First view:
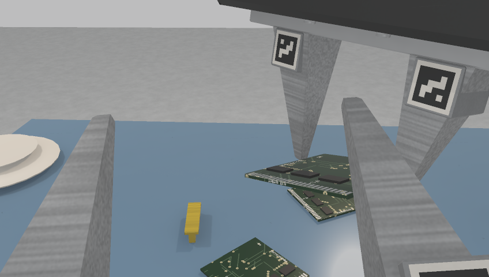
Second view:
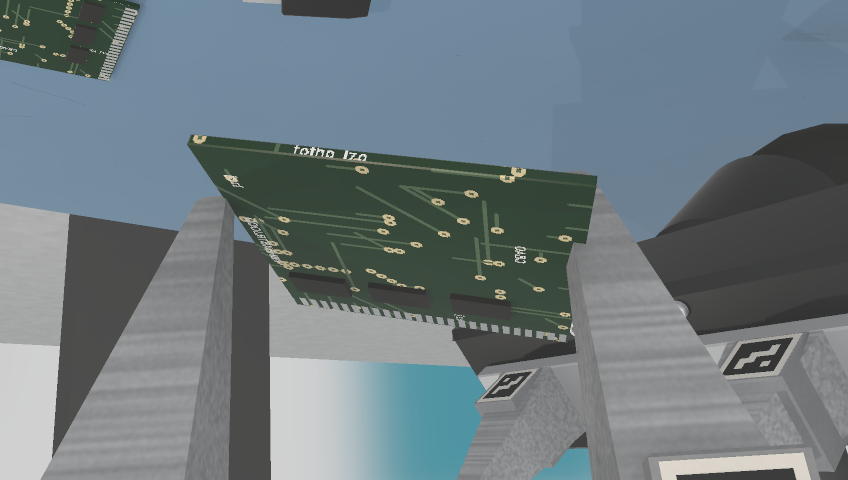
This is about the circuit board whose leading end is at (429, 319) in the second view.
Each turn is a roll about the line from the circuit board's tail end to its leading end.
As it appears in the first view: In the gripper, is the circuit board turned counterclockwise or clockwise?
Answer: Counterclockwise
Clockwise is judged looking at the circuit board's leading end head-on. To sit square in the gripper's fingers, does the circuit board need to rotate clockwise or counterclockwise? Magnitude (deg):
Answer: 14° clockwise
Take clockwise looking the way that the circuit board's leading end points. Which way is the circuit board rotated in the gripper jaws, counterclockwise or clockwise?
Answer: Clockwise
